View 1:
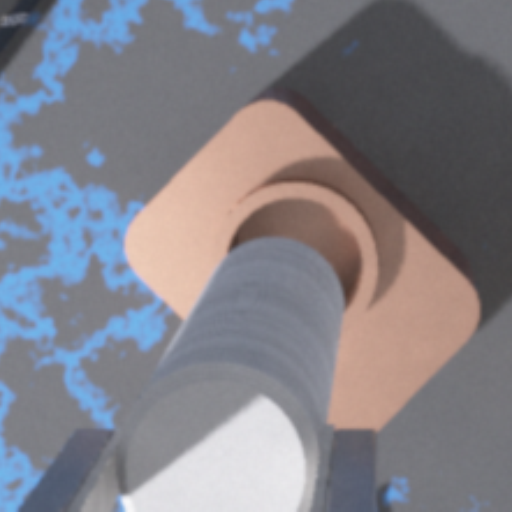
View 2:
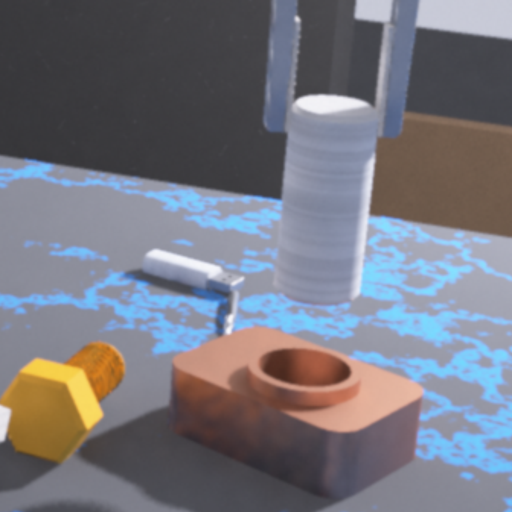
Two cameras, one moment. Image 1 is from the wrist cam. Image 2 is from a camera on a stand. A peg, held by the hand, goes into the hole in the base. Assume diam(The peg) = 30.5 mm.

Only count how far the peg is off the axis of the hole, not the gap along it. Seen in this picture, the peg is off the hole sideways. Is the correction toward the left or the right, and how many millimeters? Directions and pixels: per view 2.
Toward the left, 1.3 mm
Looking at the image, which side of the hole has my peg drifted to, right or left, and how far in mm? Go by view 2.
Right, 1.3 mm
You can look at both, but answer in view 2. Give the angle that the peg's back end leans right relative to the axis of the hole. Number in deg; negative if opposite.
0
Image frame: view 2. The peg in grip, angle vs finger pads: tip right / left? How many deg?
0°
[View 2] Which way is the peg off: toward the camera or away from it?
Toward the camera, 0.9 mm.
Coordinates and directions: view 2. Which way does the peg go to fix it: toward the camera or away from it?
Away from the camera, 0.9 mm.
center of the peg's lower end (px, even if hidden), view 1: (274, 304)
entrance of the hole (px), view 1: (294, 266)
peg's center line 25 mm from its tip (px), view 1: (258, 350)
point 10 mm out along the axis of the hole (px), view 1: (289, 279)
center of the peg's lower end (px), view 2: (315, 292)
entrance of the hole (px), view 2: (304, 367)
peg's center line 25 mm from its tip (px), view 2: (322, 226)
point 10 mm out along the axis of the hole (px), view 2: (307, 341)
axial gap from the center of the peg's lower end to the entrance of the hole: 29.5 mm
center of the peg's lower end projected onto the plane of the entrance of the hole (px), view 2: (308, 368)
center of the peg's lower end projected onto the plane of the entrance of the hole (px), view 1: (289, 261)
